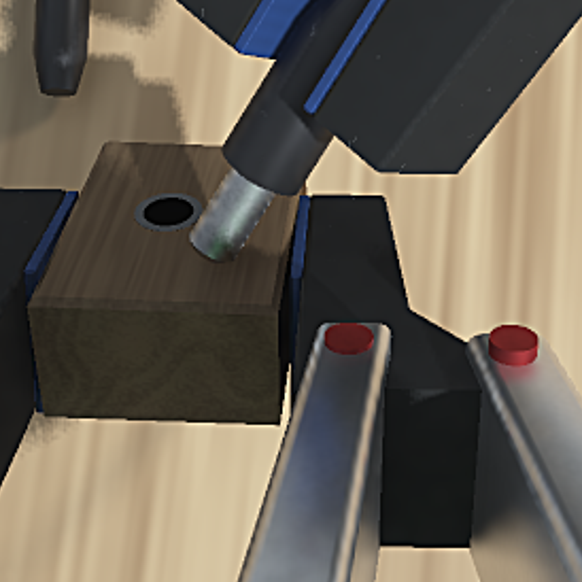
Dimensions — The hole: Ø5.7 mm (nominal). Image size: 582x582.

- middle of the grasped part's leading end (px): (208, 252)
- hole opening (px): (168, 211)
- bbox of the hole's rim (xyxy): [143, 197, 193, 226]
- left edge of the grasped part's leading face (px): (192, 245)
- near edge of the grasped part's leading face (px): (210, 261)
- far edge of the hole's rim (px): (167, 198)
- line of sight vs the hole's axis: 55.6 degrees
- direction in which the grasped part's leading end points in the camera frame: [-0.53, 0.82, 0.21]
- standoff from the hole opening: 1 mm
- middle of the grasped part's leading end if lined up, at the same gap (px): (167, 201)
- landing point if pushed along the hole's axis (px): (209, 262)
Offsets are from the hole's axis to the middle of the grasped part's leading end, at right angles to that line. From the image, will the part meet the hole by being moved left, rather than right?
Yes
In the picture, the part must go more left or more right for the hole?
More left
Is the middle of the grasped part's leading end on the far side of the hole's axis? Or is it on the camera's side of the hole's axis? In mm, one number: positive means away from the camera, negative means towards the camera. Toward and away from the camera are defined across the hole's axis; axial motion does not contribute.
-10
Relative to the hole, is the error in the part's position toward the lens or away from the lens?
Toward the lens
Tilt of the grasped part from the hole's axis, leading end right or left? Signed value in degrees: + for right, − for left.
-32.2
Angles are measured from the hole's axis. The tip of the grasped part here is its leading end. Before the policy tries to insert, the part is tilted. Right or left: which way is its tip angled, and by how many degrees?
Left, 32.2 degrees
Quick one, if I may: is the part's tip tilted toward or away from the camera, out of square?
Toward
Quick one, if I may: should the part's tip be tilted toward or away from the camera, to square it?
Away
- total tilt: 32.9 degrees
